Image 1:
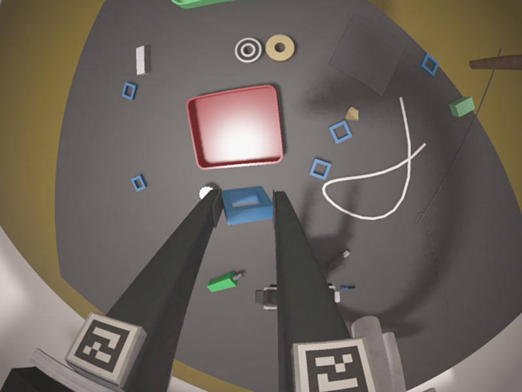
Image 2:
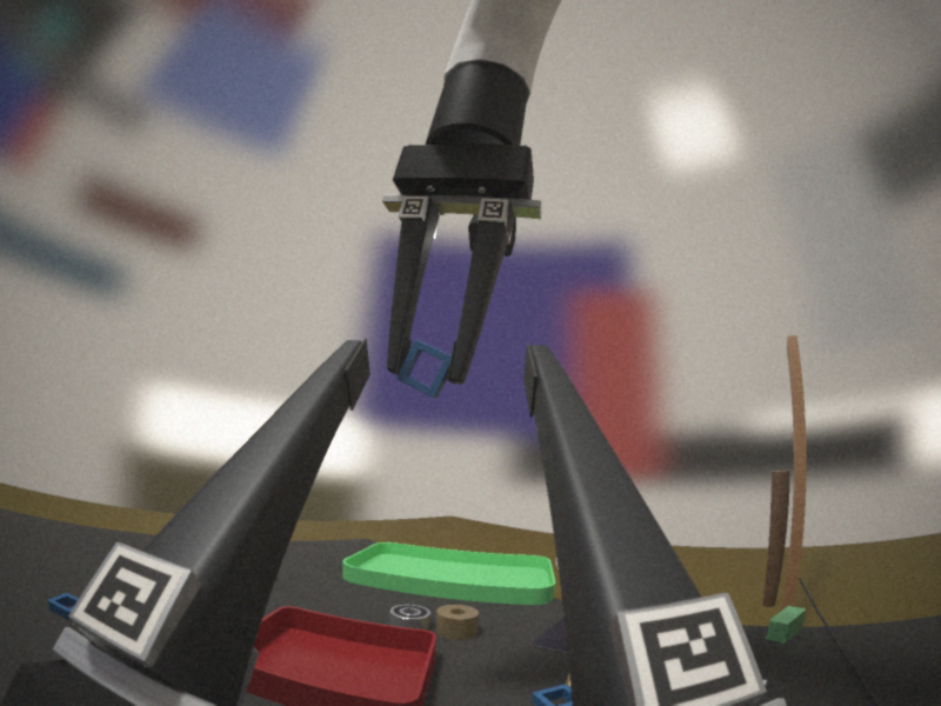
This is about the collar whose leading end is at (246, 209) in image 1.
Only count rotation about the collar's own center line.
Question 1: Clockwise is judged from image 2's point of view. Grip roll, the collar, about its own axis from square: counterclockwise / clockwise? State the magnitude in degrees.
17° clockwise
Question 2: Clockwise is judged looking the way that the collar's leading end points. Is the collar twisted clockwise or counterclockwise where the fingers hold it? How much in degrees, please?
17° counterclockwise
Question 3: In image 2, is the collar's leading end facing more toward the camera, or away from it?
toward
